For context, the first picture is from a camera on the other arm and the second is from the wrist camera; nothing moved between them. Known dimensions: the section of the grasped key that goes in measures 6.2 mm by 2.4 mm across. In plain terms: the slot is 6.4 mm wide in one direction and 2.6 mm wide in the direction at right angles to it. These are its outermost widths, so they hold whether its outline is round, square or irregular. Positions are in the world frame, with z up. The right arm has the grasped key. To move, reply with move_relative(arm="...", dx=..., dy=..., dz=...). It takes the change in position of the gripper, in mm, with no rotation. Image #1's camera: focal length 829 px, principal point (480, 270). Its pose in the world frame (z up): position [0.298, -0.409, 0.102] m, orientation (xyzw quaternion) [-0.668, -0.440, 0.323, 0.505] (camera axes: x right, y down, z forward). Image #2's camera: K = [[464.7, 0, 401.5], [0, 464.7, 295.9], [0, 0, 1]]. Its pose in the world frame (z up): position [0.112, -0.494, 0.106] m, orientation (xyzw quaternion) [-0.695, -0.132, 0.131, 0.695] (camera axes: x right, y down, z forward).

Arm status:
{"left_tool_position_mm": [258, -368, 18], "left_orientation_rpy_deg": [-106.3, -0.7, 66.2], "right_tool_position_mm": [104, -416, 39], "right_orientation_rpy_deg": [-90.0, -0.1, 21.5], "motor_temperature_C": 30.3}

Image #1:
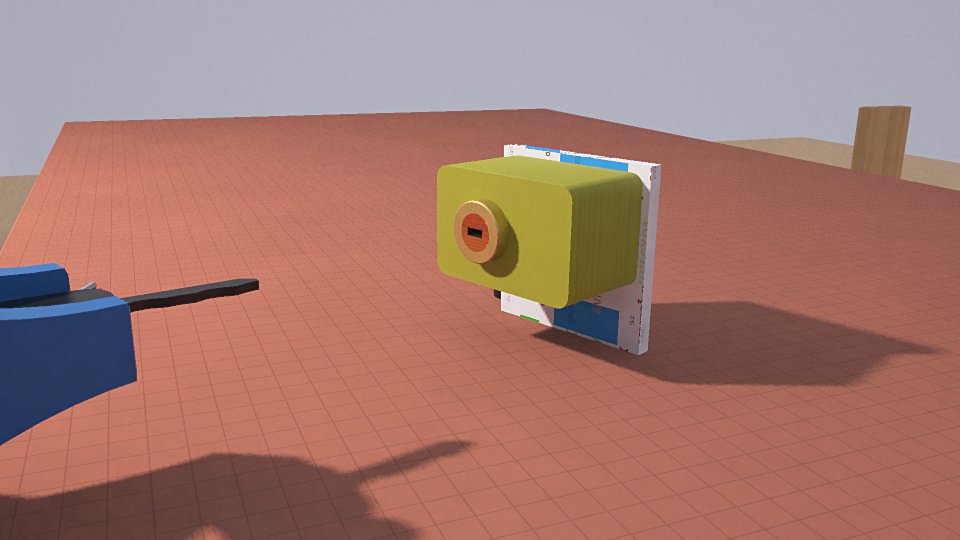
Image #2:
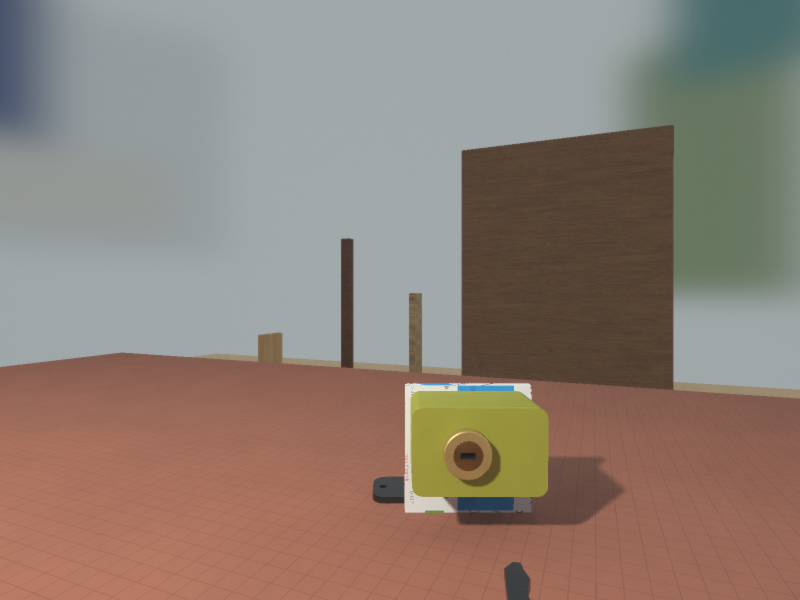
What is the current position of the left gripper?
[258, -368, 18]
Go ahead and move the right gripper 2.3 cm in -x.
move_relative(arm="right", dx=-23, dy=0, dz=0)
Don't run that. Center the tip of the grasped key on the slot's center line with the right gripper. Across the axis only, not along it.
move_relative(arm="right", dx=-1, dy=0, dz=0)
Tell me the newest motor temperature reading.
30.3 C
